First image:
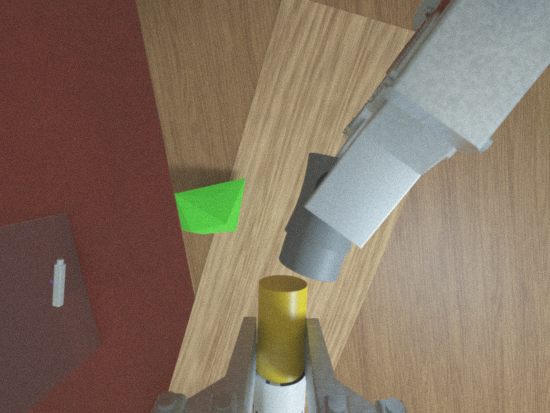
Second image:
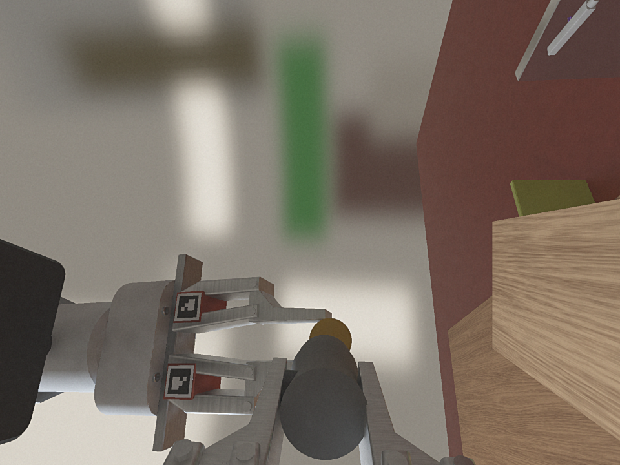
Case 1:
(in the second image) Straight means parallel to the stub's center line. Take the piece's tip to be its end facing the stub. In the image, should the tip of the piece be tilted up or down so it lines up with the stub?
down
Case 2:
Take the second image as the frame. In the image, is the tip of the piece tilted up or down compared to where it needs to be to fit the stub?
up
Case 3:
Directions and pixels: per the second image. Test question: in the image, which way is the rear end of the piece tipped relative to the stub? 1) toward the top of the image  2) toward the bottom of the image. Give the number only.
2
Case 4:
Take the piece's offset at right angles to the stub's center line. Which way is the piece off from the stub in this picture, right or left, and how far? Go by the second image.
Left, 2.9 mm
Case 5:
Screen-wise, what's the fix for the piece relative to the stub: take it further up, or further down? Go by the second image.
Take it further up on the screen.
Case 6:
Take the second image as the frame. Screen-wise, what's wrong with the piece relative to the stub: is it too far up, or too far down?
It's too far down on the screen.
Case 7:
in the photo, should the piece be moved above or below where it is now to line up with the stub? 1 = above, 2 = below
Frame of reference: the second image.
1
